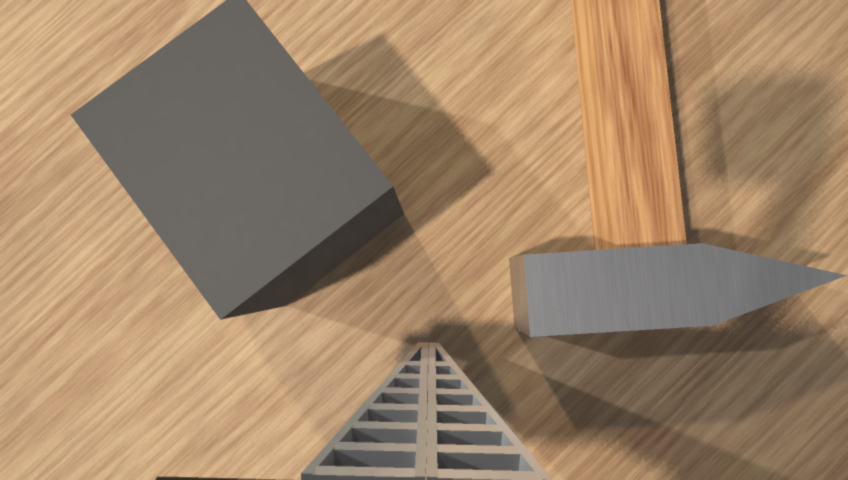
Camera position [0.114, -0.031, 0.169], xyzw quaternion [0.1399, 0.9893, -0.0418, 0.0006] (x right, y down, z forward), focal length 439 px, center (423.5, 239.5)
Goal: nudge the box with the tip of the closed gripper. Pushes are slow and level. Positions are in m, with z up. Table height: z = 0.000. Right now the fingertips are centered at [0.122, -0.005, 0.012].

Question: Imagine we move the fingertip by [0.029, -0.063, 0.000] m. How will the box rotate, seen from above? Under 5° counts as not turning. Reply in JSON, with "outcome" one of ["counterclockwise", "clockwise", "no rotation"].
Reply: {"outcome": "no rotation"}

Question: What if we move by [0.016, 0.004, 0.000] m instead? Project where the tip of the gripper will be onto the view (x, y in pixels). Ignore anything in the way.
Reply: [387, 378]
